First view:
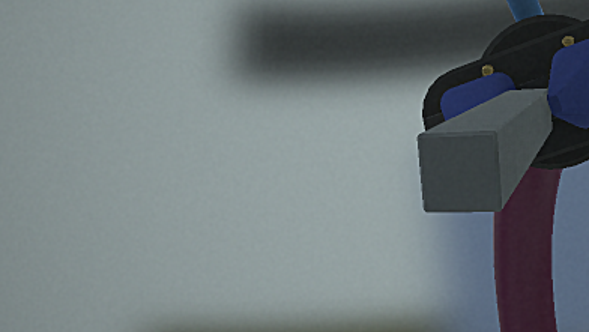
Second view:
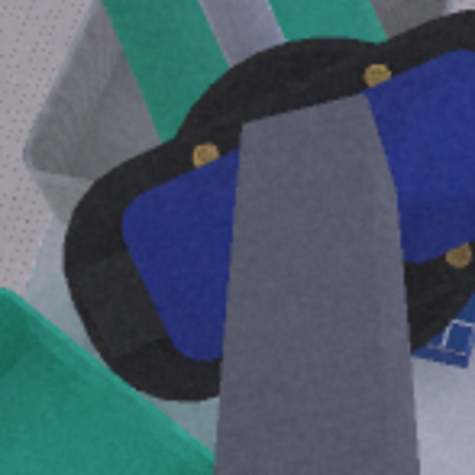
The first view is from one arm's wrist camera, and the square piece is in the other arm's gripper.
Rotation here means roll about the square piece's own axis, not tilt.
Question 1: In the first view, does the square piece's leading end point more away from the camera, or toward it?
toward

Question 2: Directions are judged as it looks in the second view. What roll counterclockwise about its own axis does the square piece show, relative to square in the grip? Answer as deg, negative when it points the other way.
16

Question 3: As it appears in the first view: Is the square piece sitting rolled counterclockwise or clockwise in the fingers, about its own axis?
clockwise

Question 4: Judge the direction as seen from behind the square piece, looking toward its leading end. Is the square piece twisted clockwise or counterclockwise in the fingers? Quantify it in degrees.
counterclockwise, 16°
